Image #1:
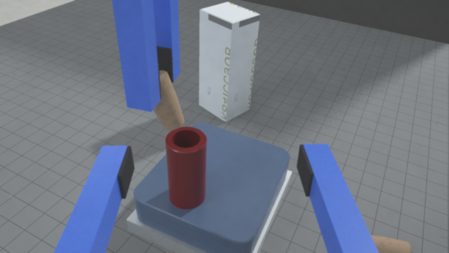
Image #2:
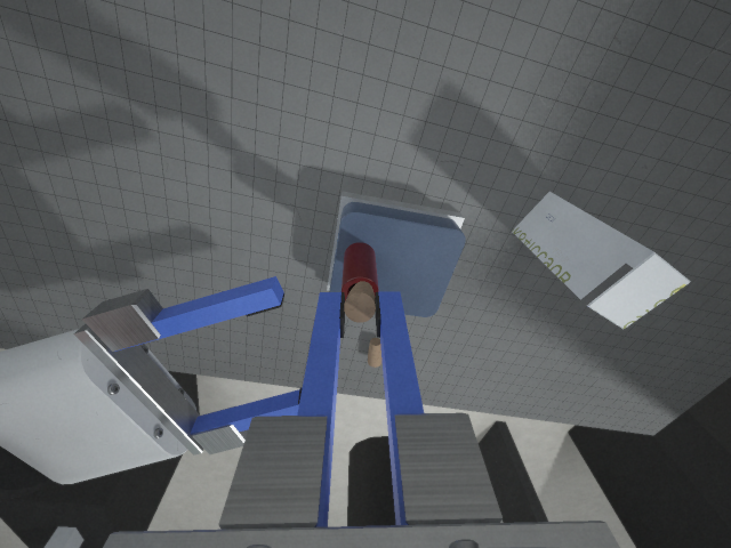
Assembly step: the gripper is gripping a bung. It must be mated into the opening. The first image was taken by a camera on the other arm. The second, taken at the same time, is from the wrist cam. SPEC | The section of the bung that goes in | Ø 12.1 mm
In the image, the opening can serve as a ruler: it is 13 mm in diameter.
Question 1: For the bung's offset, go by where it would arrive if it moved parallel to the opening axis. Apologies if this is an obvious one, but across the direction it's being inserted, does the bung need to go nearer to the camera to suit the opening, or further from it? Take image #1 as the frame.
nearer

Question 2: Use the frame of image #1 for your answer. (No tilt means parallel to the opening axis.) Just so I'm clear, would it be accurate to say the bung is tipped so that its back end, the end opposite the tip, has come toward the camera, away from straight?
No

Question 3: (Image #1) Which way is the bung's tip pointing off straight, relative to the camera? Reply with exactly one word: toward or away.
toward

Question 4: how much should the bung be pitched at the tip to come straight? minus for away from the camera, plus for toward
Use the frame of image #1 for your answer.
-3°

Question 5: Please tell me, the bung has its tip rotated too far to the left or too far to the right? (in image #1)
Too far to the right.

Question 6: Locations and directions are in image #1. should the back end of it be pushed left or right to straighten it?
right

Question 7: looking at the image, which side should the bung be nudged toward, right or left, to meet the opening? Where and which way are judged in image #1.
right

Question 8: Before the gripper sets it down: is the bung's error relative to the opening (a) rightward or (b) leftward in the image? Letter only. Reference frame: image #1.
b

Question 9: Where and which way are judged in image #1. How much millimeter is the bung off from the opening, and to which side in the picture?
5.0 mm to the left
